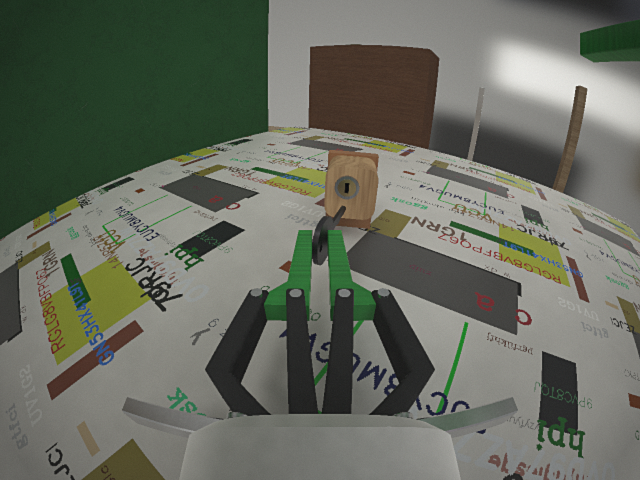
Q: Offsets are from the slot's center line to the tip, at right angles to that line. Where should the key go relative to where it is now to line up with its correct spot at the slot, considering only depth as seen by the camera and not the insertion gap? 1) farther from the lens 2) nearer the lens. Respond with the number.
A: 2

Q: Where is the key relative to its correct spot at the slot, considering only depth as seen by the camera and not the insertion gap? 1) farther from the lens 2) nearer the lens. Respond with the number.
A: 1

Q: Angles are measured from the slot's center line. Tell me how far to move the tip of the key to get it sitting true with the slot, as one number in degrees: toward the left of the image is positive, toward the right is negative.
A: 13°

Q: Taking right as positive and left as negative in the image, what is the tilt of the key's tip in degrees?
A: 13°
